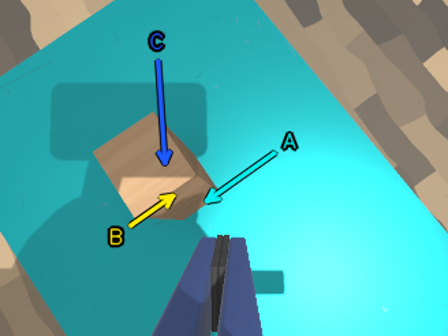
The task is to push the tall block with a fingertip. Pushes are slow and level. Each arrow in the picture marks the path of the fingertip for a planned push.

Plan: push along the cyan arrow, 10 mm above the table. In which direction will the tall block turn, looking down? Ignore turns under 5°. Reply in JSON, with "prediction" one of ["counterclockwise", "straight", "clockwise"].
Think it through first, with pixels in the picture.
The push goes from [274, 153] to [207, 200].
In the picture, it goes mostly left.
The center of mass is at [172, 177]. Projected to the push's height, it's at [186, 185].
The push's line passes below the center of mass.
Pushing left, below the center of mass, turns it clockwise.
Answer: {"prediction": "clockwise"}
